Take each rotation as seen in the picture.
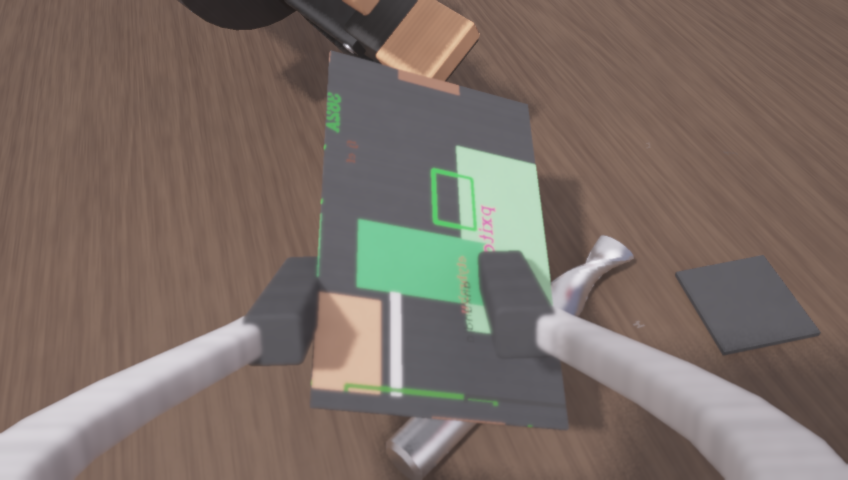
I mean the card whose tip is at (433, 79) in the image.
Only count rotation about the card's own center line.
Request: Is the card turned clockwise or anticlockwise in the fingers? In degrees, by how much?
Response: clockwise, 24°
